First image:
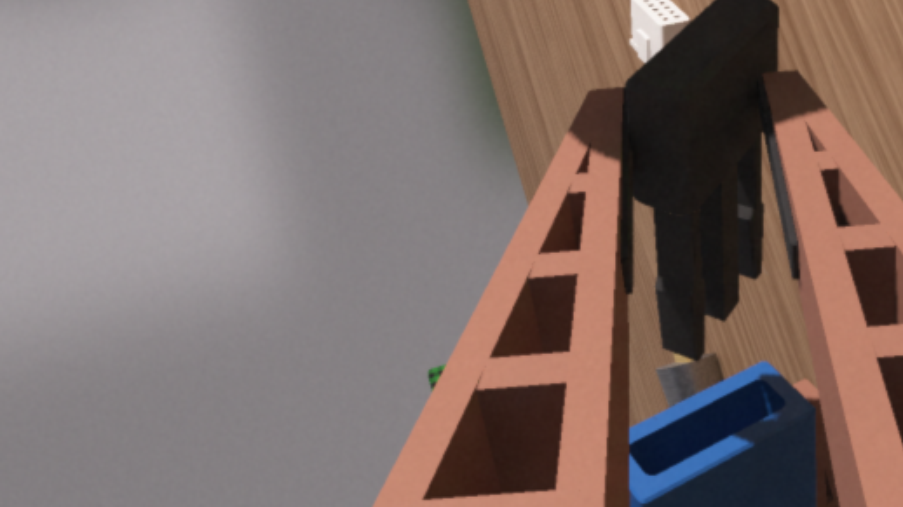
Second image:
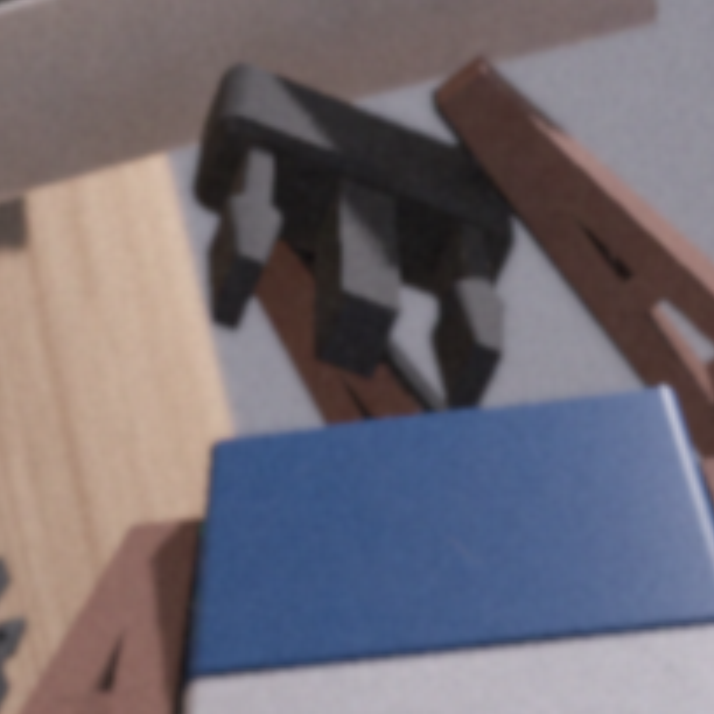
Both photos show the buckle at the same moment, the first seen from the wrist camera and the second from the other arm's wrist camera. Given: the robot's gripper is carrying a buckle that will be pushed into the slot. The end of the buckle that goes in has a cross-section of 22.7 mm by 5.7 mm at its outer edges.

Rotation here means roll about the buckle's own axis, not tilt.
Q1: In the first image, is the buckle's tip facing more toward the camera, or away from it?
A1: Away
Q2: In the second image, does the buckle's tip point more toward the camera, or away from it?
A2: Toward
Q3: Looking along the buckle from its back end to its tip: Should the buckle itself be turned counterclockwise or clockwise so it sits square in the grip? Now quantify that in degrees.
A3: Counterclockwise, 31 degrees
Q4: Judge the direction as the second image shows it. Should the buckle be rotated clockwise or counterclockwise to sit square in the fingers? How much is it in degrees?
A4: Clockwise, 31 degrees
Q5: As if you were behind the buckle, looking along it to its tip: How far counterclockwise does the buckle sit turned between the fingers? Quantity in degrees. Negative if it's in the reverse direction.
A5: -31
